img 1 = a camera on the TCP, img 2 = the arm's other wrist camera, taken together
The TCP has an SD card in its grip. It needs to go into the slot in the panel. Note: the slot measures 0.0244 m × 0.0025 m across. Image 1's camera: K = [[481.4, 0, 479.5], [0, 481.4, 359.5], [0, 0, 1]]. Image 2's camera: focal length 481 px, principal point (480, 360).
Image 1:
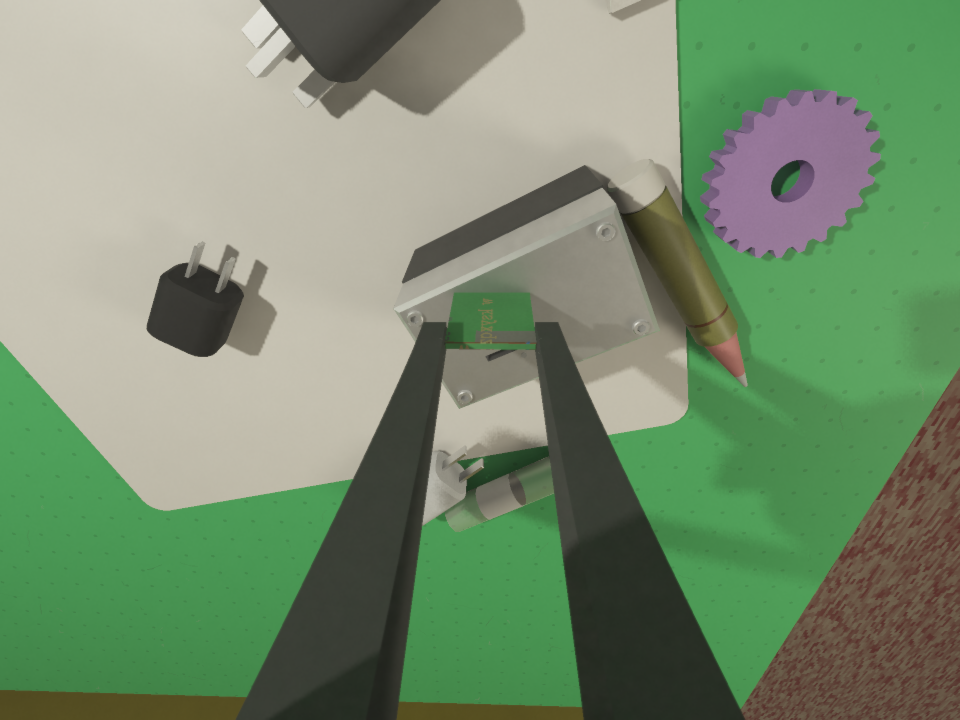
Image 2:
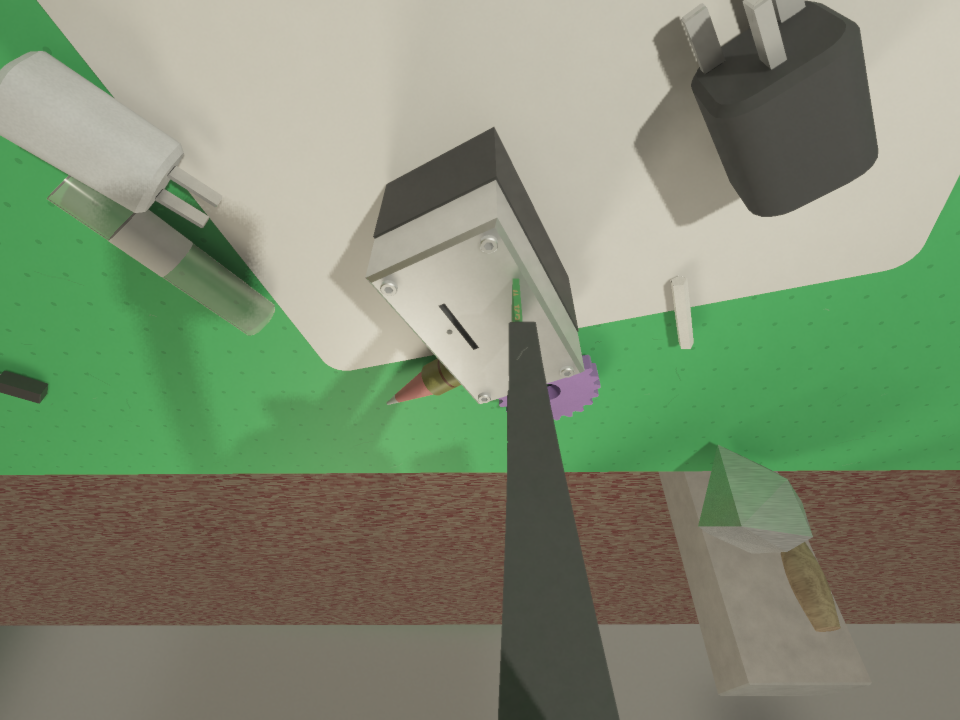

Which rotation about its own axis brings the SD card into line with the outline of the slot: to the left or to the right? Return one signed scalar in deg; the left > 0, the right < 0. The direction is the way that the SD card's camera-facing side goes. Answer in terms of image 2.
+26
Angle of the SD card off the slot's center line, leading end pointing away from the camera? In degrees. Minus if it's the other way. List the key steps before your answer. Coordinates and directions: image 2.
If it were straight, the SD card would be seen about 43° from end-on
It's seen about 42° from end-on
Its back end leans 43 - 42 = 1° nearer to the camera, so its leading end points further from the camera
Final answer: +1
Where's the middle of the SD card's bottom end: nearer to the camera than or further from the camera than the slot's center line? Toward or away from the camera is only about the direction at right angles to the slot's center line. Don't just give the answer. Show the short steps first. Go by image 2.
Image 2: leading end at (514, 307), slot at (459, 327)
Image 1: leading end at (491, 295), slot at (519, 345)
Let g be the gap along the axis, d the offset away from image 2's camera, and s the offset to the right in image 2
s ≈ 18.6 mm
In image 2 it looks -7.5 mm out along the axis: 0.71 g + 0.7 d - 0.06 s = -7.5
In image 1 it looks -7.2 mm across the axis (right is positive): 0.99 d + 0.12 s = -7.2
Solving: g = 0.4 mm, d = -9.5 mm
Final answer: nearer
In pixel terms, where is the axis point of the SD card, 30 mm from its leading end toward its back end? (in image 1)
(490, 342)
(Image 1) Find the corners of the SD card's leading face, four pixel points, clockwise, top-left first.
(453, 292), (529, 292), (529, 298), (454, 298)
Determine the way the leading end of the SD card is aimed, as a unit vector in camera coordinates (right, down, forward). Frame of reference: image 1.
[0.03, -0.53, 0.85]
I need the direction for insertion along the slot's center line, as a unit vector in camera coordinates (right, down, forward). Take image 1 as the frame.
[0.02, -0.53, 0.85]
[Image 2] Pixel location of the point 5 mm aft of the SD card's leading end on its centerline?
(515, 317)
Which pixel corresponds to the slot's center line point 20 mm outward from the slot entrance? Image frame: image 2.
(457, 372)
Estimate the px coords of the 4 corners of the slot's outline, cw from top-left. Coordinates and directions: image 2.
(438, 305), (444, 303), (479, 347), (473, 350)
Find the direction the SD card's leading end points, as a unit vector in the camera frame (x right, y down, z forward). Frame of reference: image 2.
[0.00, -0.75, 0.66]
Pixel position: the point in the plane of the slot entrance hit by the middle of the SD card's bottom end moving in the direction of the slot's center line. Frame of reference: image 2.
(514, 306)
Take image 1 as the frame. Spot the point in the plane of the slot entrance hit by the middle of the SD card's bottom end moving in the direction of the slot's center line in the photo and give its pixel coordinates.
(491, 294)
